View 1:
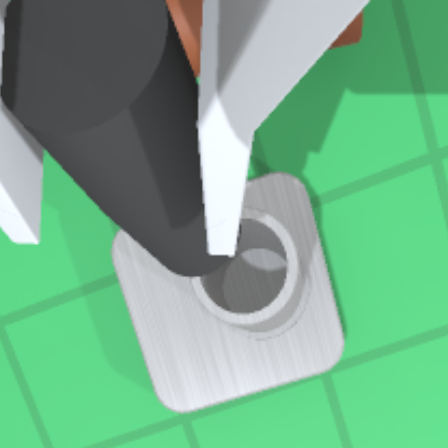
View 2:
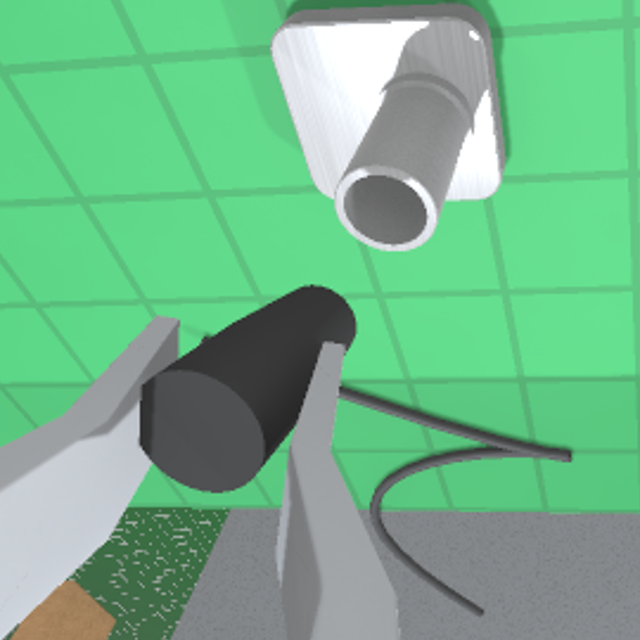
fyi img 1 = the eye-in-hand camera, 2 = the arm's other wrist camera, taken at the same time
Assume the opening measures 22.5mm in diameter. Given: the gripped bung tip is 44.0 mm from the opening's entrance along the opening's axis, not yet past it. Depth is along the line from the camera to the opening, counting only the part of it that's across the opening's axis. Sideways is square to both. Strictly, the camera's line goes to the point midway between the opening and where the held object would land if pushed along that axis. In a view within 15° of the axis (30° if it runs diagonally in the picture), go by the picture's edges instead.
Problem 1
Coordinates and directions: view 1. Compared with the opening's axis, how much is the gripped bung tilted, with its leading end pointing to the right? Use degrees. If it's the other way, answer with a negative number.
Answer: 8
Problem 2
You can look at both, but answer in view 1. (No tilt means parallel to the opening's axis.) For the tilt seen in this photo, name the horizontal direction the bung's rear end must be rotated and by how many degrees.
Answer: Right, 8°
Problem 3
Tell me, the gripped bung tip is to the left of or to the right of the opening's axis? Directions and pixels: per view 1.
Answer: left
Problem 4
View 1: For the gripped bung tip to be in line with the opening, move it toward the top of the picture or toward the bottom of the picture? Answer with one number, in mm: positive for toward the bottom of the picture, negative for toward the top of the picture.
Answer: 0.4
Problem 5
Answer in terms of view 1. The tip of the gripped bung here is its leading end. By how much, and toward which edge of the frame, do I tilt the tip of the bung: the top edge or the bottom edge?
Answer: 18° toward the top edge
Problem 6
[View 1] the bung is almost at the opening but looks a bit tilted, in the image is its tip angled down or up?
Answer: its tip is angled down.
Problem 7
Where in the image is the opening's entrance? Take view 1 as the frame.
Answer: (242, 267)
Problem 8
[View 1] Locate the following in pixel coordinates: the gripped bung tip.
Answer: (196, 232)
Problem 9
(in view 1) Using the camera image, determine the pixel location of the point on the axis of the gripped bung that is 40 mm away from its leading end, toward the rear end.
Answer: (95, 70)
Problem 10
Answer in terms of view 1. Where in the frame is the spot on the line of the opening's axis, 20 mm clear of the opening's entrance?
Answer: (232, 254)
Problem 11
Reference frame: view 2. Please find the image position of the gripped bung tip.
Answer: (319, 321)
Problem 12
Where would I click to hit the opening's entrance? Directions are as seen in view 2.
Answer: (385, 211)
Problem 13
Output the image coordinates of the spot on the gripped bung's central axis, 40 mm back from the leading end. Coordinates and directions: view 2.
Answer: (214, 418)
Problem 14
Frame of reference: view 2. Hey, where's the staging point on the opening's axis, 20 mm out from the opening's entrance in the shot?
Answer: (365, 258)
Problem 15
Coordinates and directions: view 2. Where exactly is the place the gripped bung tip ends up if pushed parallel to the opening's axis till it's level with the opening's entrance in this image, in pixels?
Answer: (371, 207)
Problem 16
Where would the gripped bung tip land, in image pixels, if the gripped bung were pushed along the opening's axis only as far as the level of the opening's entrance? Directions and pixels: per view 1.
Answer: (228, 265)
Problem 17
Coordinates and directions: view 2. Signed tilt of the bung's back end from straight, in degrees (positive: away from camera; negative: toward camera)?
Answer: -15°
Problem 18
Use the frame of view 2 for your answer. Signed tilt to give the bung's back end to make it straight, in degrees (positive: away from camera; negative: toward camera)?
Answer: +15°
